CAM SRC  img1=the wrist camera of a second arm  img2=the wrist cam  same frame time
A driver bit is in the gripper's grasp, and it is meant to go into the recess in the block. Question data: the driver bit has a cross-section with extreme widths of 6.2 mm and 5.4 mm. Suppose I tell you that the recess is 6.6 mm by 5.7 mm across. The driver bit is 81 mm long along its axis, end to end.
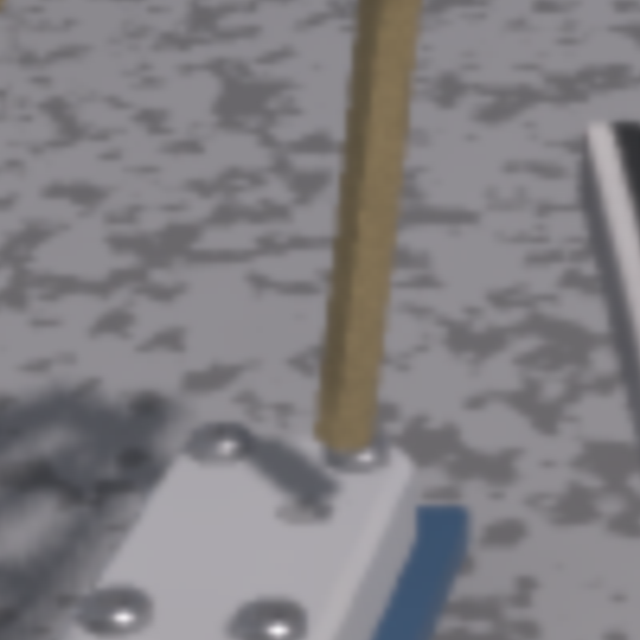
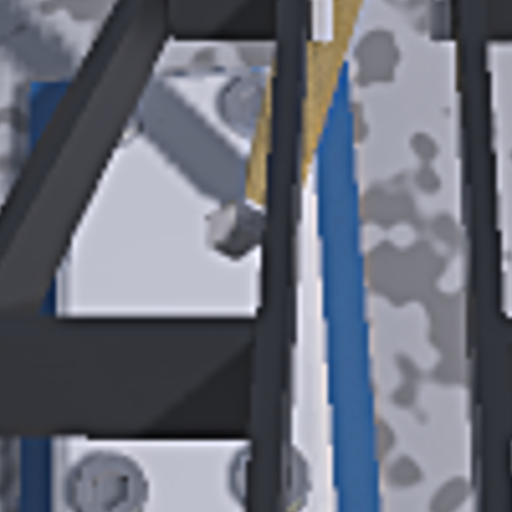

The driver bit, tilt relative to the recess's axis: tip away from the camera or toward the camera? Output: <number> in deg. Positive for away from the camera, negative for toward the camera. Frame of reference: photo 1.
+4
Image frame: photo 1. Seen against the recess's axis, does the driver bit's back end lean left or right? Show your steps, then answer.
Tip at (343, 439)
30 mm back along its center line: (372, 166)
If it were straight, that would be at (330, 158)
The difference has a component of 41.4 px right
At about 10.39 px/mm, that's 41.4 / 10.39 = 4.0 mm
Its back end leans asin(4.0 / 30) = 8° that way, so its tip points left
Final answer: right
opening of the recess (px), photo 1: (304, 511)
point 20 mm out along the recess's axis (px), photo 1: (295, 330)
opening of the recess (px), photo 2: (235, 229)
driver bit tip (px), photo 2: (272, 184)
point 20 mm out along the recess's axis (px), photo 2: (223, 143)
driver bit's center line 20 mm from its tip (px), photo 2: (296, 98)
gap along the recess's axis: 7.9 mm
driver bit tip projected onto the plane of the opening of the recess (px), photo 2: (275, 217)
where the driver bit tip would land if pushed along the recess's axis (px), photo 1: (346, 509)
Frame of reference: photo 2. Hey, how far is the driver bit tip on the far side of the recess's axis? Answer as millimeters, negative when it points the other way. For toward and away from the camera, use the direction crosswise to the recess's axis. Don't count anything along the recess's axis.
+0.7
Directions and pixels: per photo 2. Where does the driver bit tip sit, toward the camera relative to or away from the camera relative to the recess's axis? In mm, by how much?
0.7 mm away
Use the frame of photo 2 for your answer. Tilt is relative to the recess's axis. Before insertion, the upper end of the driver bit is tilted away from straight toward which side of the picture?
Right
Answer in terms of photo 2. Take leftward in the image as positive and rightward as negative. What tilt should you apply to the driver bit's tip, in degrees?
-8°
